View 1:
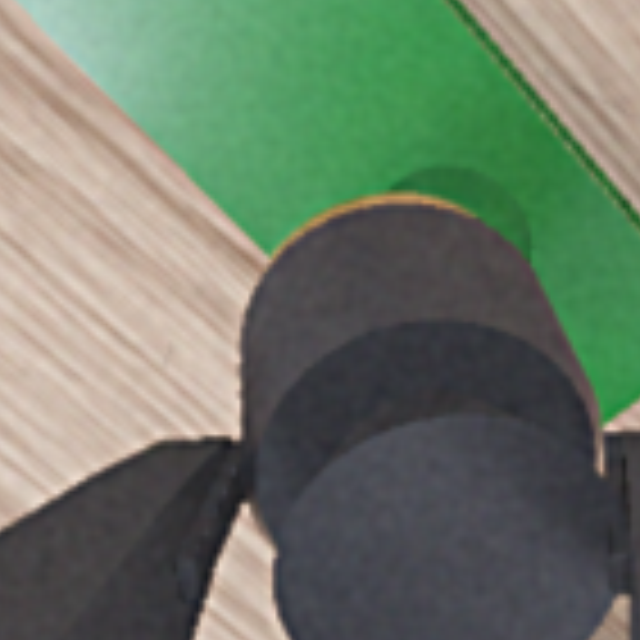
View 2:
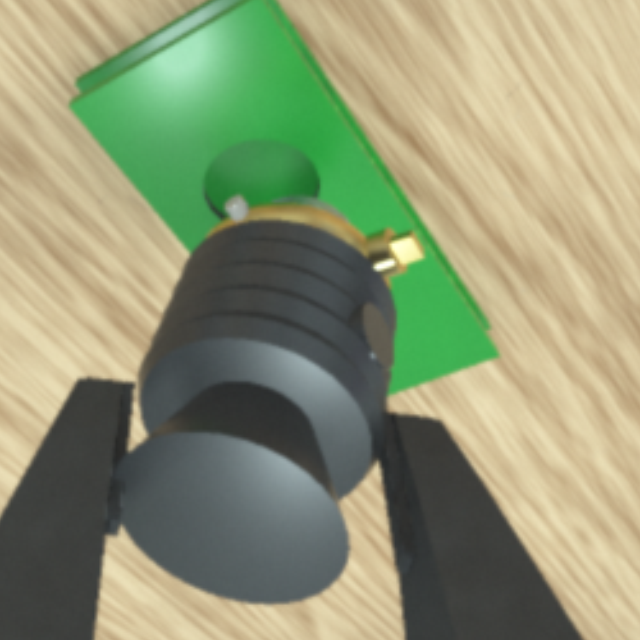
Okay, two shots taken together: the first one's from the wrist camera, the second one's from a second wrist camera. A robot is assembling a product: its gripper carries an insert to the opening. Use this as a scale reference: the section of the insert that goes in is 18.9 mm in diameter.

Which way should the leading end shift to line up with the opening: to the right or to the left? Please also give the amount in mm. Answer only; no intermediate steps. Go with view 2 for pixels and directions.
6.7 mm left
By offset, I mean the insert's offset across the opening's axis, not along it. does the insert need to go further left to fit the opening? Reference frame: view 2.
yes
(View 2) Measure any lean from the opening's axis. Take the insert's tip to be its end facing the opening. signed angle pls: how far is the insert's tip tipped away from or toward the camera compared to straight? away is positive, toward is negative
+5°
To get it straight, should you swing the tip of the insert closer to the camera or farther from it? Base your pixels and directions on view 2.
closer
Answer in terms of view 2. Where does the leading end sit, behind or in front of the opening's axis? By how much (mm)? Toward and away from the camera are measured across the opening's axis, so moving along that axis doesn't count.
2.0 mm behind
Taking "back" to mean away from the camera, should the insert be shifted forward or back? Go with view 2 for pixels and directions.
forward
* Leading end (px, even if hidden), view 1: (382, 280)
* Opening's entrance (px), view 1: (450, 246)
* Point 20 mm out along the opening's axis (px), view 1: (435, 303)
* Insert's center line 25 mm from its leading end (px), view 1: (405, 372)
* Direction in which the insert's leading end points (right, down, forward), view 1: [-0.21, -0.48, 0.85]
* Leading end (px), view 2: (302, 239)
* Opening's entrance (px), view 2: (260, 187)
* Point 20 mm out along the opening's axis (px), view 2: (264, 256)
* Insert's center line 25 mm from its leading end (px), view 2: (278, 330)
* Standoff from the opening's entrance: 13.6 mm
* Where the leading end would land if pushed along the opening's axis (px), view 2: (298, 193)
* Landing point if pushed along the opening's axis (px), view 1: (396, 243)
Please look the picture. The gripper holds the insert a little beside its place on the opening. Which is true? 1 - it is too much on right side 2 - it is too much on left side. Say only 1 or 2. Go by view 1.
2
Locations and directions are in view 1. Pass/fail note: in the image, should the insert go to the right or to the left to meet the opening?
To the right
